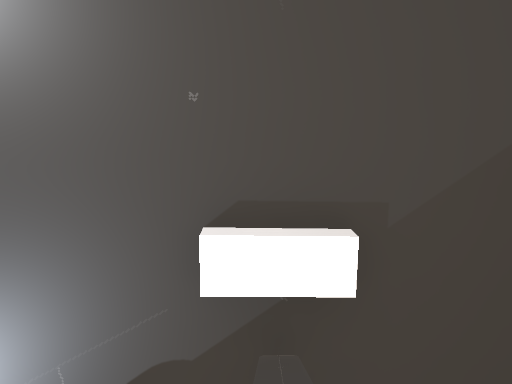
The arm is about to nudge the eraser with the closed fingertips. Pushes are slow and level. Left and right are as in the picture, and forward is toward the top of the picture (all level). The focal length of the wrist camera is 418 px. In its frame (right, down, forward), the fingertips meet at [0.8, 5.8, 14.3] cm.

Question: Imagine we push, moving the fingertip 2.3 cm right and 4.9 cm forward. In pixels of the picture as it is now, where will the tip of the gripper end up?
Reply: [348, 219]

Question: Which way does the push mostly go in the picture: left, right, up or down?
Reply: up

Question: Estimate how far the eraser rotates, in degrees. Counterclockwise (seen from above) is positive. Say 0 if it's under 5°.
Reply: 44
